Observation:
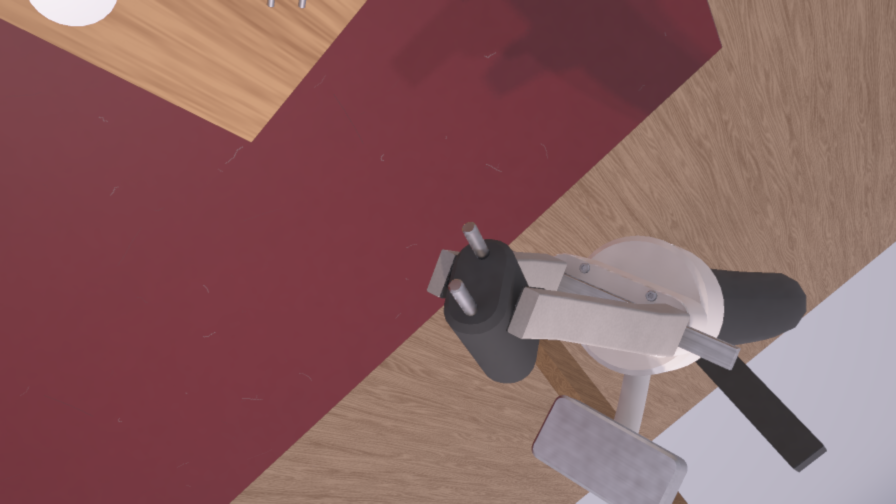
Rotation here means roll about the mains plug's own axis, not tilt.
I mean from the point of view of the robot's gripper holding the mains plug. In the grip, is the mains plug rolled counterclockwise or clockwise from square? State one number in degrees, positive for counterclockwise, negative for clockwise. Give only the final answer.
-22

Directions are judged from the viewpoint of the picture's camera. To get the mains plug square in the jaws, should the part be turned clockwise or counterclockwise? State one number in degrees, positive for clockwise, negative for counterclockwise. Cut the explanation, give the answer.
22
